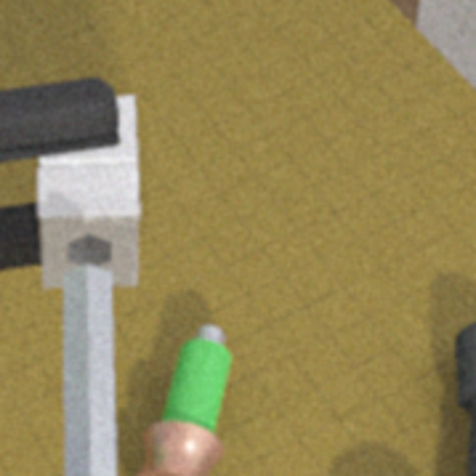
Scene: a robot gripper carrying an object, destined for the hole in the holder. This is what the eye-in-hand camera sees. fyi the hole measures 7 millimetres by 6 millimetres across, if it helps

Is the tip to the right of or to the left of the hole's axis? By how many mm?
left, 0.4 mm
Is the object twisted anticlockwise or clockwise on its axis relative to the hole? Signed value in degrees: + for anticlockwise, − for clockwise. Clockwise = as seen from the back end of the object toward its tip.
-1
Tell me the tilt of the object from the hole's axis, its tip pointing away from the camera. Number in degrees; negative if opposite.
-6
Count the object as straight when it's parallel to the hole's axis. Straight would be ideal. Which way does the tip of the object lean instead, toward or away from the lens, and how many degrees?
Toward the lens, 6°
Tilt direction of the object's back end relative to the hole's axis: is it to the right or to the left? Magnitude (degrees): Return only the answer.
0°
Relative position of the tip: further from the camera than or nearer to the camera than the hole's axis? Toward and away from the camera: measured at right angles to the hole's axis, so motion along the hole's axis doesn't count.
nearer
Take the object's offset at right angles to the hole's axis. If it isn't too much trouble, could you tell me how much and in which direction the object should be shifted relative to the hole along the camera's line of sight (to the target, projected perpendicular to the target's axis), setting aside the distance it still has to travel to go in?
15.6 mm away from the camera
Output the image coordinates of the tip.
[87, 278]
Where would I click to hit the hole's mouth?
[89, 252]
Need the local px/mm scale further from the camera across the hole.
5.2
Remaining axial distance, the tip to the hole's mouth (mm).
19.3 mm
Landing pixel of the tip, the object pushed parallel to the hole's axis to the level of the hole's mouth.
[85, 165]
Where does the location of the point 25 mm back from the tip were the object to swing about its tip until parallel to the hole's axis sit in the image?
[89, 446]
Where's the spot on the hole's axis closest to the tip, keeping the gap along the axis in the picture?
[91, 361]
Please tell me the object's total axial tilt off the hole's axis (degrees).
6°
